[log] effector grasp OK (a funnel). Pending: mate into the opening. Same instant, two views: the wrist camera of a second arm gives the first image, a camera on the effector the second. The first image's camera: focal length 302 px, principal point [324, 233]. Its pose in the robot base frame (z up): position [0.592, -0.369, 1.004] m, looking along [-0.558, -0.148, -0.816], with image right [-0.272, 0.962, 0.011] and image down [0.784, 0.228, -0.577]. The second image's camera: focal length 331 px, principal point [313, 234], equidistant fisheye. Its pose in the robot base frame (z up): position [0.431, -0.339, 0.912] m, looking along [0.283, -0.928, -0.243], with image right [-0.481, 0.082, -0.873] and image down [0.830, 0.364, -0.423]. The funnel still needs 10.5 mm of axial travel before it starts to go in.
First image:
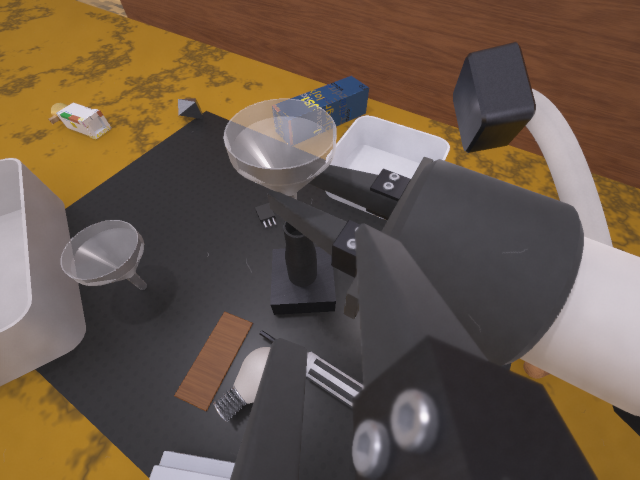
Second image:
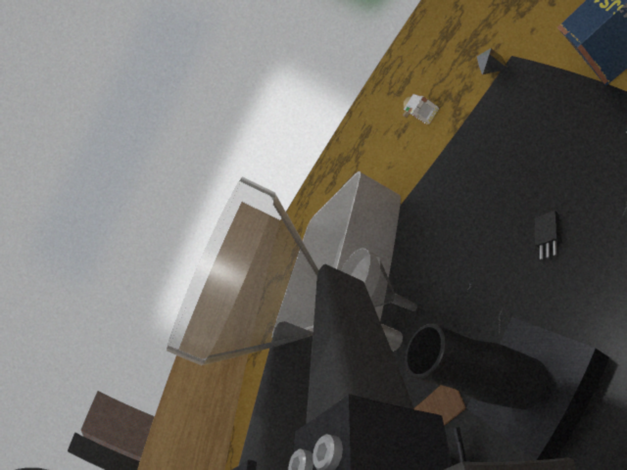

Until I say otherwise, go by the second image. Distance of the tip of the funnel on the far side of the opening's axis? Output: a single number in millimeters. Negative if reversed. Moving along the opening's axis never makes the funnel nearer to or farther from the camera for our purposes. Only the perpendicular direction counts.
3

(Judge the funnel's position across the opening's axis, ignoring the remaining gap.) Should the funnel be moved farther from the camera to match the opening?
No

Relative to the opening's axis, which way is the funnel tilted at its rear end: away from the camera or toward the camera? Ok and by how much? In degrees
0 degrees

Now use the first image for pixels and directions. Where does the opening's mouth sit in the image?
[297, 225]

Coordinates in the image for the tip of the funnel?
[292, 216]

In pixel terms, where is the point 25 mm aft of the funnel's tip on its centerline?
[288, 191]

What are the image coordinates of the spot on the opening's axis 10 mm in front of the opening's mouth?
[296, 216]

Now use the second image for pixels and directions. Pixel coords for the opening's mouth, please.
[423, 350]

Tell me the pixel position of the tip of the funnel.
[395, 341]

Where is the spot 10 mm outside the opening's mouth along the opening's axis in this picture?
[401, 342]

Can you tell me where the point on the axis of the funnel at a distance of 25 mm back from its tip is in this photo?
[332, 317]

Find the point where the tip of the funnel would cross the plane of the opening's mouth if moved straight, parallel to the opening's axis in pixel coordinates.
[418, 349]

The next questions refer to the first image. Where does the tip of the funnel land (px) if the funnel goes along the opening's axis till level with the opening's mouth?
[293, 226]

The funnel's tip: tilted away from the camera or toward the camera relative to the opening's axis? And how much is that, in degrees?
0 degrees

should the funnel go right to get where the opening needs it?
yes

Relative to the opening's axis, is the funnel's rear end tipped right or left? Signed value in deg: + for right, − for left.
0
